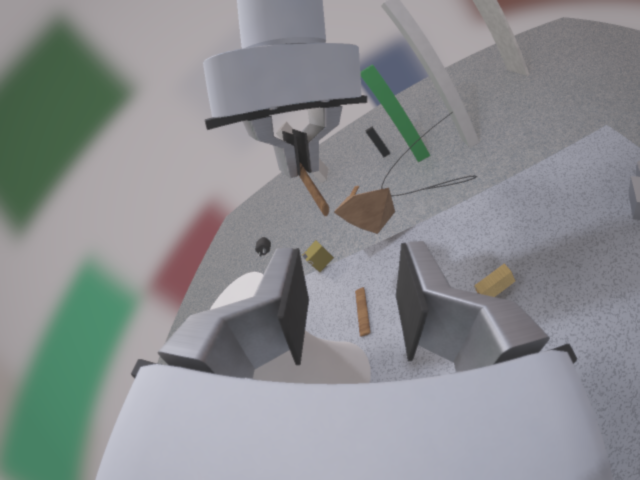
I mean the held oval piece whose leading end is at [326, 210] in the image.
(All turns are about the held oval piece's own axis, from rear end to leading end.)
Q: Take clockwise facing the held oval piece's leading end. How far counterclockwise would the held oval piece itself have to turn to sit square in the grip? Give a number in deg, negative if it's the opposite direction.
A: -11
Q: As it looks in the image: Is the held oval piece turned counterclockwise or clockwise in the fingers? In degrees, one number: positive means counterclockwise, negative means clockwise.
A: 11
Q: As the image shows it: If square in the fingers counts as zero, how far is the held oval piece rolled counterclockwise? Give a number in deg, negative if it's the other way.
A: 11
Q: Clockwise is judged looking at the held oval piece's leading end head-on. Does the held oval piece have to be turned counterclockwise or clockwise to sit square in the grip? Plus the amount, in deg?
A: 11° clockwise
